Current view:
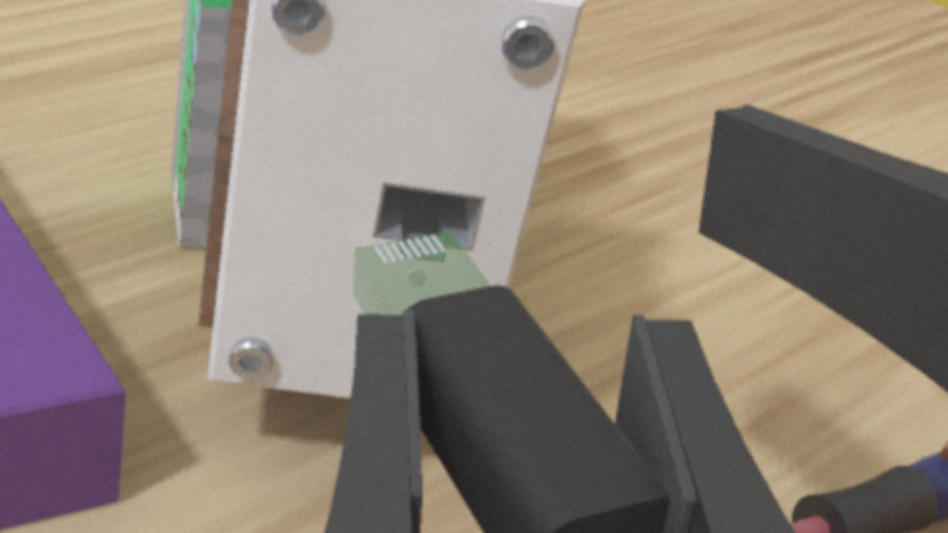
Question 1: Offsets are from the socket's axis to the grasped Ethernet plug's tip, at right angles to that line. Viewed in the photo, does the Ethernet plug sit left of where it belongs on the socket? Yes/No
Yes
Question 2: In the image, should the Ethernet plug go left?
No
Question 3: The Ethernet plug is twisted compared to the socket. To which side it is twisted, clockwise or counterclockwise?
Counterclockwise
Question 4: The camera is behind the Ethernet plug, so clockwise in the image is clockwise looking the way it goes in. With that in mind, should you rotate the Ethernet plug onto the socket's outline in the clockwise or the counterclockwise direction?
Rotate it in the clockwise direction.
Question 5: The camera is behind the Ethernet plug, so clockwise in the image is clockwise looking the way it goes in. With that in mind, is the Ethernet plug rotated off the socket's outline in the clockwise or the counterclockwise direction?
It's rotated off in the counterclockwise direction.
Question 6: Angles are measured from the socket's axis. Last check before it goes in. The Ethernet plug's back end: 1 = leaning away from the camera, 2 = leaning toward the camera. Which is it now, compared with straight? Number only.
1
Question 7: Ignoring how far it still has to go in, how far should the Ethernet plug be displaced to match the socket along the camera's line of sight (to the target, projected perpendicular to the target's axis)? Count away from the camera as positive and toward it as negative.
+2 mm
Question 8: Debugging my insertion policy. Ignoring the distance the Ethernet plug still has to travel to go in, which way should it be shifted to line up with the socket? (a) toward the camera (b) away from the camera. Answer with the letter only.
b
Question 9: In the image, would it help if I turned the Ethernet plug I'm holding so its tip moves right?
Yes
